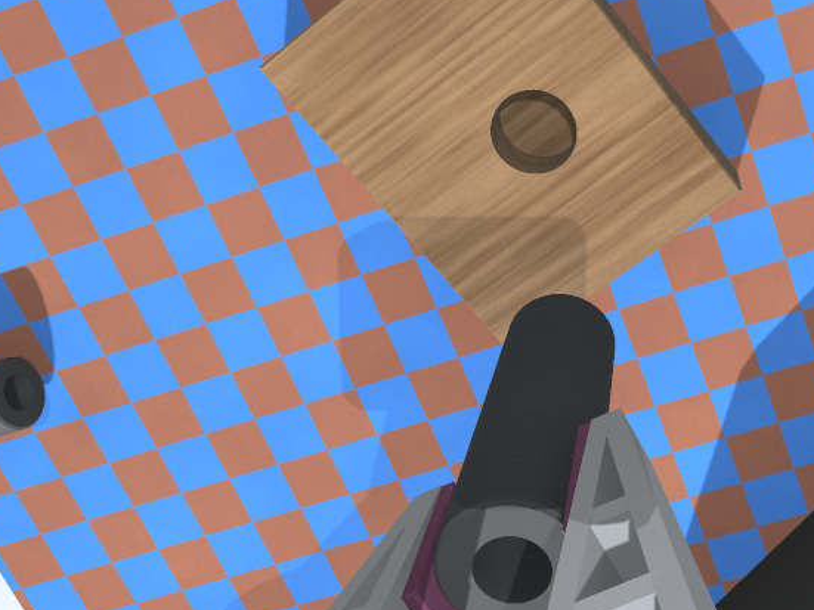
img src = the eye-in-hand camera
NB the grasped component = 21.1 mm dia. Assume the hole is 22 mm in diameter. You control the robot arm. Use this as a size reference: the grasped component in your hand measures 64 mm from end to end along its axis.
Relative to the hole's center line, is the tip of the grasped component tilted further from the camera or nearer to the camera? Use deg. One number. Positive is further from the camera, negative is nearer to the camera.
0.0

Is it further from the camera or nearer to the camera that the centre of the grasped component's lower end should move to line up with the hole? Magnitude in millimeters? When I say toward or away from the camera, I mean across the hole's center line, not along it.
Nearer, 19.0 mm

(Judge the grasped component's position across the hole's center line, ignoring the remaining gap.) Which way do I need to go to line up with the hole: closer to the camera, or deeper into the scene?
Closer to the camera.

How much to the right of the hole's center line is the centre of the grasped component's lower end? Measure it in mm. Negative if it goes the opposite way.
20.3

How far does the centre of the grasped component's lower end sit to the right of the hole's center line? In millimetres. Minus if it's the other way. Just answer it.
20.3

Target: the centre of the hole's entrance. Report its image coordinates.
(533, 132)

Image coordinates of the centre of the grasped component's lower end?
(561, 343)

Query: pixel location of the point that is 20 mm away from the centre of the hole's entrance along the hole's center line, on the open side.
(522, 154)

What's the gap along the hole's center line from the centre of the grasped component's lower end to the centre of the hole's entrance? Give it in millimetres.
67.2 mm

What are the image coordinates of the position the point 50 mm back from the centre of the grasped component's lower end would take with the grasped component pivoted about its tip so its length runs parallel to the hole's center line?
(526, 503)

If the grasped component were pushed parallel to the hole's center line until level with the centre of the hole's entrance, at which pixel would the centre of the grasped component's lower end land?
(586, 224)
